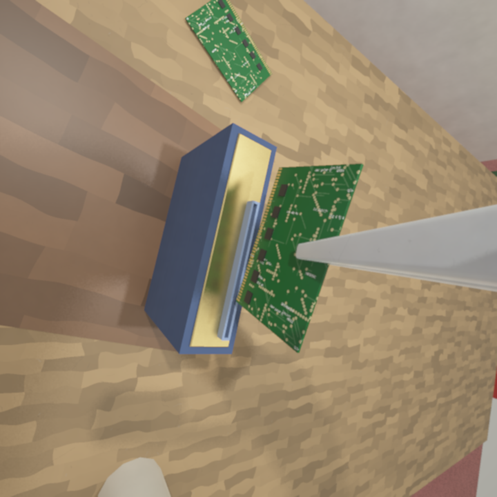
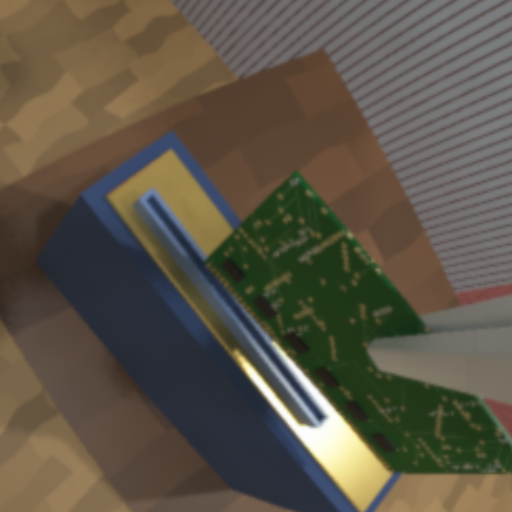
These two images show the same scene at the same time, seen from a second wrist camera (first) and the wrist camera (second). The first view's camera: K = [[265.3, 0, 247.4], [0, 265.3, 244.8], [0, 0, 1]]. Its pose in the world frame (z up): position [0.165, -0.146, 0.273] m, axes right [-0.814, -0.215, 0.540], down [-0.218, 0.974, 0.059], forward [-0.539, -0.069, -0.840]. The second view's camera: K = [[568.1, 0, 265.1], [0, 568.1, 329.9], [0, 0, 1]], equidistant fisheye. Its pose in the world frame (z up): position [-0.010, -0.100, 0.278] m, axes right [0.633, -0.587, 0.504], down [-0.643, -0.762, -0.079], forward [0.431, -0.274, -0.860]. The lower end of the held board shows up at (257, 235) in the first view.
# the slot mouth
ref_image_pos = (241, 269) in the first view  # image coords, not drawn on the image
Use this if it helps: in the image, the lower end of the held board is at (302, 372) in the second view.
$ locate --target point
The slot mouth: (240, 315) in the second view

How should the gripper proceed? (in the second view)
Swing the held board's rear end 7 degrees toward the bottom of the picture and 6 degrees to the far side, pivoting on its leading end. Shift the held board 20.3 mm toward the top of the picture and 14.0 mm to the near side. Then push it straight in.
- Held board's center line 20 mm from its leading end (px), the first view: (275, 241)
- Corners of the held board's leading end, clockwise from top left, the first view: (277, 170), (279, 171), (238, 298), (236, 297)
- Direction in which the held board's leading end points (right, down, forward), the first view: [-0.50, -0.22, 0.84]
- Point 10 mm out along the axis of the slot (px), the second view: (256, 311)
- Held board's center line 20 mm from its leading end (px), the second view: (334, 362)
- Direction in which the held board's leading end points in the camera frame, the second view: [-0.40, 0.20, 0.90]
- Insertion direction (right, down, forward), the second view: [-0.50, 0.08, 0.86]
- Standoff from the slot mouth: 10.5 mm
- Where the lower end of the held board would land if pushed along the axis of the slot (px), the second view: (284, 372)
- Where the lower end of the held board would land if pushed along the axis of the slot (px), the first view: (249, 235)
